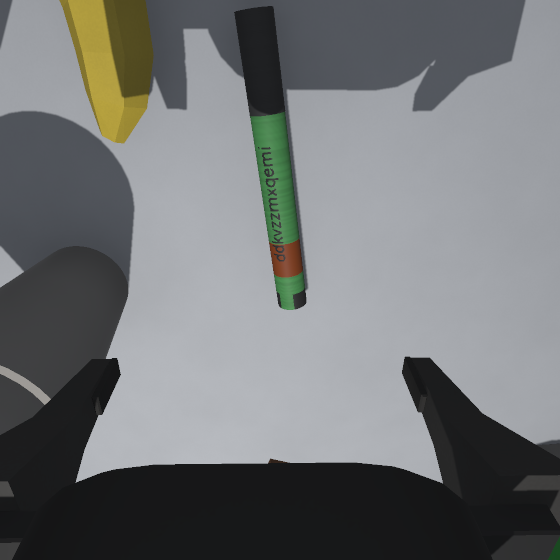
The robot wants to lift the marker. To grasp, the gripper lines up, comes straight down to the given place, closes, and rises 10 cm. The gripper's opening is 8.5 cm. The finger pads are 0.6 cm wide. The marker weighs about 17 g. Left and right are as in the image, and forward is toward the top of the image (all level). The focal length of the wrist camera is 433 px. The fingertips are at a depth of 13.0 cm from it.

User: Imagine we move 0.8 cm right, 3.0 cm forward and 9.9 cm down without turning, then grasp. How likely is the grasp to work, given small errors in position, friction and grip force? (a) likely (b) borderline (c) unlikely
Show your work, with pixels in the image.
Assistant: Open fingertips: [190, 179] and [371, 180]
Their height above the table: 1.4 cm
Way in: clear.
The fingers overlap it by 0.2 cm from their tips.
They meet a corner or a slope.
That's too steep for friction to hold.
Answer: c

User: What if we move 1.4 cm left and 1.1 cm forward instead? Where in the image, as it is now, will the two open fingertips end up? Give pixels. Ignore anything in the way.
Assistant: [63, 336] and [359, 335]

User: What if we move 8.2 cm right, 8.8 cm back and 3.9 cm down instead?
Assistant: [350, 457] and [526, 455]
